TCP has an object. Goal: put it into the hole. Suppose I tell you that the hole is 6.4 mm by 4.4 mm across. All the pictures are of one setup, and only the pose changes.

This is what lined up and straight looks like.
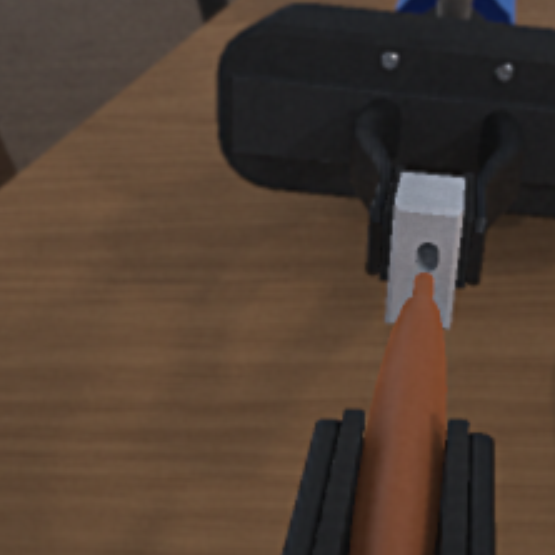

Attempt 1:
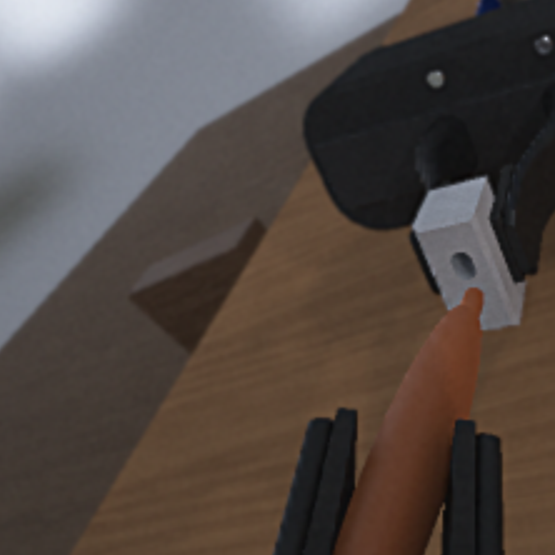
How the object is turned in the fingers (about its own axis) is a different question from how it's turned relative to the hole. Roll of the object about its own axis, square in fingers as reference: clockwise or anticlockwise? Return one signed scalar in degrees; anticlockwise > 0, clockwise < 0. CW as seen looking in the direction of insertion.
-0.9
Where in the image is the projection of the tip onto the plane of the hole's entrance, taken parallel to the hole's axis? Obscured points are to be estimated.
(483,263)
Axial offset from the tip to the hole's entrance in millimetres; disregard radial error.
11.7 mm

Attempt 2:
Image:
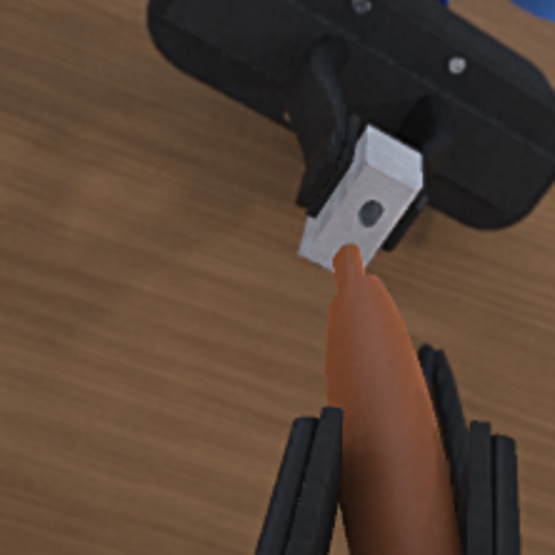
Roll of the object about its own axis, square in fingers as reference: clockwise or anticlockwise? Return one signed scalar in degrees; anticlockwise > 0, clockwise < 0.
-32.4
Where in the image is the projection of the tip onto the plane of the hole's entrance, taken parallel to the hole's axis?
(352,202)
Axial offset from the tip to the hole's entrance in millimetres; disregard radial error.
18.9 mm

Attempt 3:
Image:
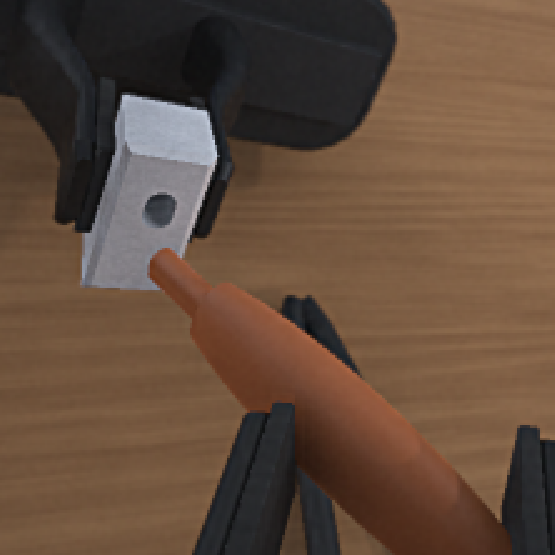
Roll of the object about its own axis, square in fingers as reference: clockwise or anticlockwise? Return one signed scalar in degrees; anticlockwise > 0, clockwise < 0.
-25.4
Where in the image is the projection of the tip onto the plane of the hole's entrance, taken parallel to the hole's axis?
(155,220)
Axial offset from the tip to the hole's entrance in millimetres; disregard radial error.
10.0 mm

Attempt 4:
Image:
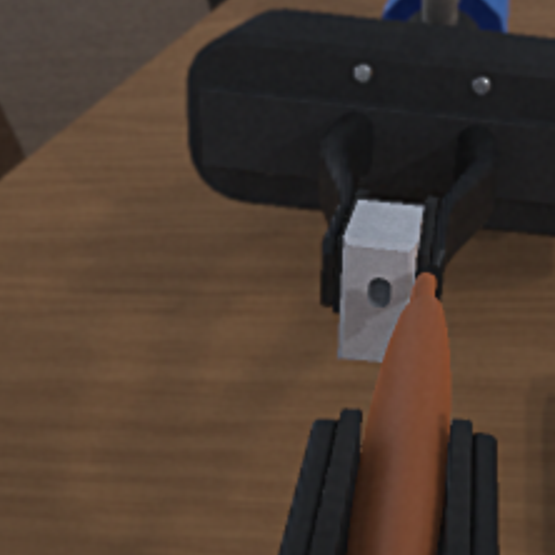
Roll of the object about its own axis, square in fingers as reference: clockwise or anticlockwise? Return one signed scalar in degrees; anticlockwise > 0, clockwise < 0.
-17.5
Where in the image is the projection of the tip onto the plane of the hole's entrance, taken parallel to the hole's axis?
(424,278)
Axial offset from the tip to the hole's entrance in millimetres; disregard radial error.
2.1 mm

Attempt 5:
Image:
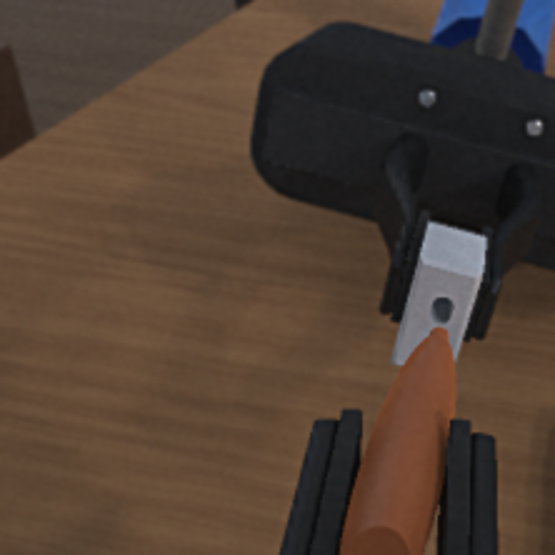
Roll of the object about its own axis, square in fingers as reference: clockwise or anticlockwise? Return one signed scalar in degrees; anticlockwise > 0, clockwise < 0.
-9.7
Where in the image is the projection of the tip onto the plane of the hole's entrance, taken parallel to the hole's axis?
(445,298)
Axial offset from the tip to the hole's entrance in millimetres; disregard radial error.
13.9 mm
